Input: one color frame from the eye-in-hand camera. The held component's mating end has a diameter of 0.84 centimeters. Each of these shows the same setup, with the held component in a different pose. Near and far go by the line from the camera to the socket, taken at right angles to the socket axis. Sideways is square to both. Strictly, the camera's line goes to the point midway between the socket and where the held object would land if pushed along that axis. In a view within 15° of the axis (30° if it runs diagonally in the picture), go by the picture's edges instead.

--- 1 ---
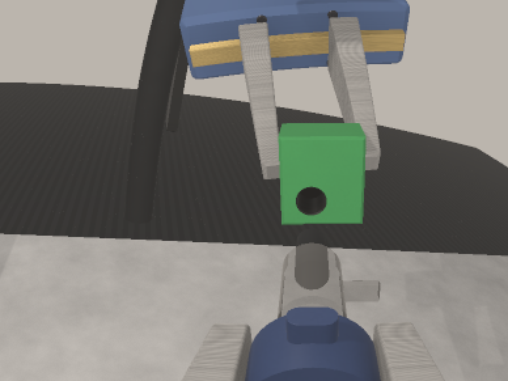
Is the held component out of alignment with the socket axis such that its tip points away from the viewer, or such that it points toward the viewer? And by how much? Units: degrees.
0 degrees
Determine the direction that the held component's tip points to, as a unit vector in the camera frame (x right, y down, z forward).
[0.00, -0.48, 0.88]

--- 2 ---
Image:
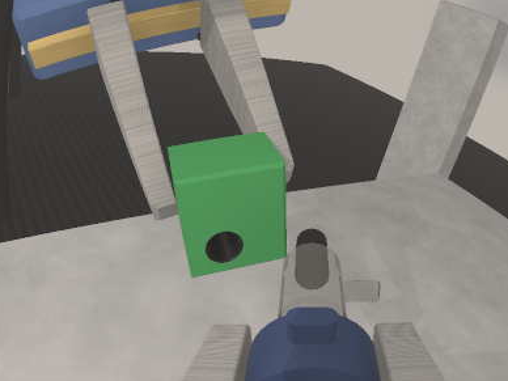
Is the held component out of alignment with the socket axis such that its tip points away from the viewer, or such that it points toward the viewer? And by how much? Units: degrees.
16 degrees away
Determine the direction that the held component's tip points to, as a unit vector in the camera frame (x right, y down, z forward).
[0.00, -0.48, 0.88]

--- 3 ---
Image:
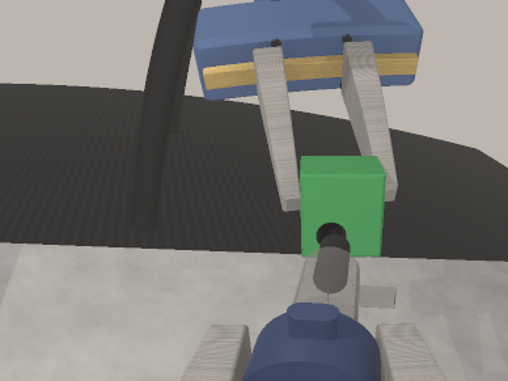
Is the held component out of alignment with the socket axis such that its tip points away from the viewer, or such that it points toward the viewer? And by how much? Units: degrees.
3 degrees away
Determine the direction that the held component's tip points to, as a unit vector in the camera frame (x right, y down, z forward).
[0.12, -0.45, 0.89]

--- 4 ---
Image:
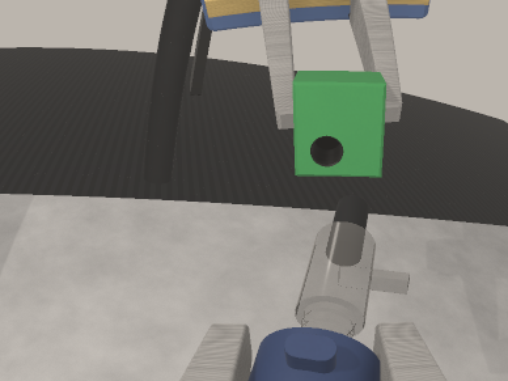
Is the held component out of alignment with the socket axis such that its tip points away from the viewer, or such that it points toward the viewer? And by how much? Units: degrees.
11 degrees toward
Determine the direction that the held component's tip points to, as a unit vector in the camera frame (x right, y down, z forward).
[0.20, -0.69, 0.70]

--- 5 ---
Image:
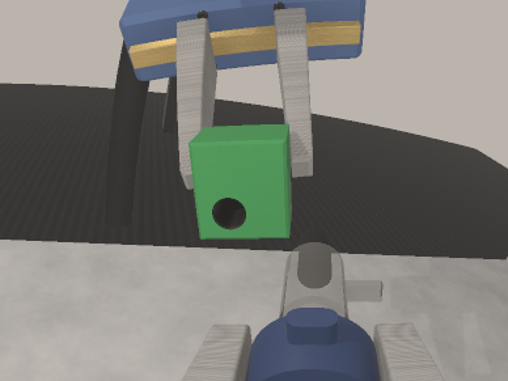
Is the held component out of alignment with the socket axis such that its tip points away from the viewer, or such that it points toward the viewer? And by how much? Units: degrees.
1 degree toward
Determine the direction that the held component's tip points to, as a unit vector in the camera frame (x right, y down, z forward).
[0.02, -0.49, 0.87]

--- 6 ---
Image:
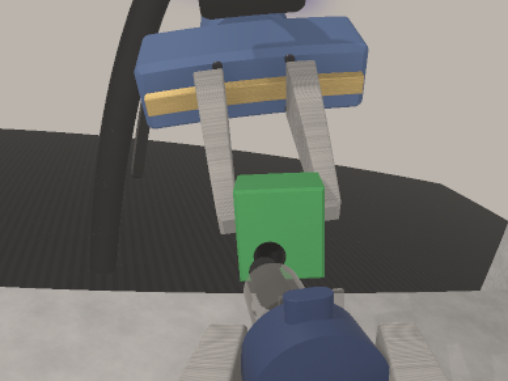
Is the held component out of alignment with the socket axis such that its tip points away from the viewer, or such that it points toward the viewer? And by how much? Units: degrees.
6 degrees away
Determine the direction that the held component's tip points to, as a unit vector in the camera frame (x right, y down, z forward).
[-0.24, -0.29, 0.92]

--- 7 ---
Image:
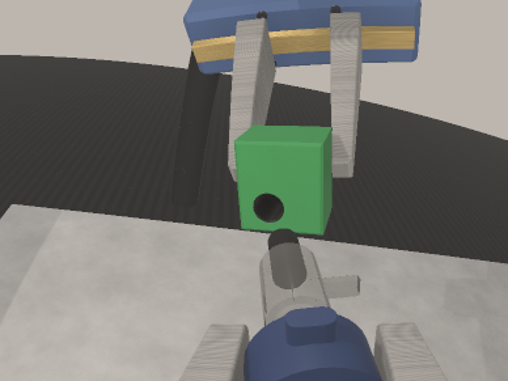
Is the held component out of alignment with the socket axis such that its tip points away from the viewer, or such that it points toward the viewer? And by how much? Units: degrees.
9 degrees away
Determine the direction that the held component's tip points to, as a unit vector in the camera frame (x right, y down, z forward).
[-0.14, -0.49, 0.86]

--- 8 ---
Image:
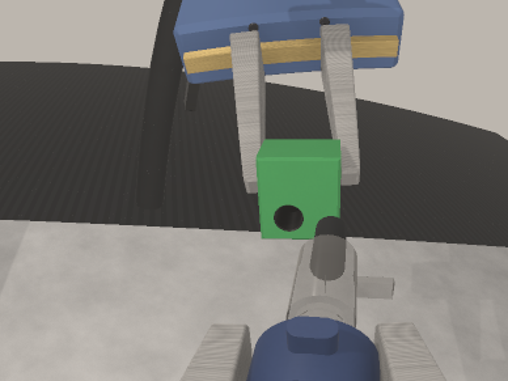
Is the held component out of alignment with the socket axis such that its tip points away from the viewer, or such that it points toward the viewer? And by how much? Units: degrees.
3 degrees toward
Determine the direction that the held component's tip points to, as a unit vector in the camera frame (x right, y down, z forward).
[0.10, -0.56, 0.82]
